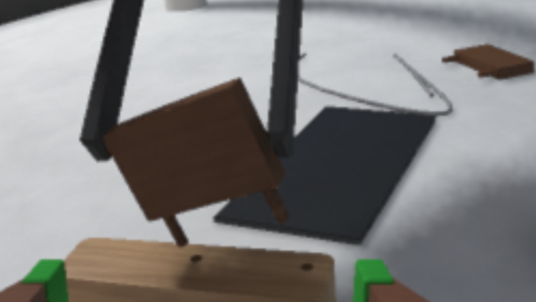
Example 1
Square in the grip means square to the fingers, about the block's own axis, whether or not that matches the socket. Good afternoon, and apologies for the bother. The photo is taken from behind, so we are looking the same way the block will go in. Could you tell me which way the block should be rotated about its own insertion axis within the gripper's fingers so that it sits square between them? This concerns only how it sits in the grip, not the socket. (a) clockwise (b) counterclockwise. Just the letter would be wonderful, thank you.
b

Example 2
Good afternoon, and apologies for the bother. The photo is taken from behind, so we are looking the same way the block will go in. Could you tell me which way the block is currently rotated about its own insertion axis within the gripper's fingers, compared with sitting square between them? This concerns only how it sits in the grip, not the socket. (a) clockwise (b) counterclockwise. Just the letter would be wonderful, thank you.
a

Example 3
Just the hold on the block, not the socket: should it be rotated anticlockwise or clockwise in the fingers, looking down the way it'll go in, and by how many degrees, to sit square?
Anticlockwise, 9°

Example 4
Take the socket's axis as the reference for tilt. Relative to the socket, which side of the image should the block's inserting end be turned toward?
Left

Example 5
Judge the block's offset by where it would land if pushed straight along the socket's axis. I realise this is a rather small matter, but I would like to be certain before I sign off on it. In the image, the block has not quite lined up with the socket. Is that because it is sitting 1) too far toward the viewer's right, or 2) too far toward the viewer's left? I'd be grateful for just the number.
2

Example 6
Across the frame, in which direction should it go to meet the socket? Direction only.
right

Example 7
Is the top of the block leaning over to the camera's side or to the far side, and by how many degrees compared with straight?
To the far side, 7 degrees.

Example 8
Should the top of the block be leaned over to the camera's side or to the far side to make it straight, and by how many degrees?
To the camera's side, 7 degrees.

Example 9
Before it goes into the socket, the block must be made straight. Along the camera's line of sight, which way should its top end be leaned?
Toward the camera
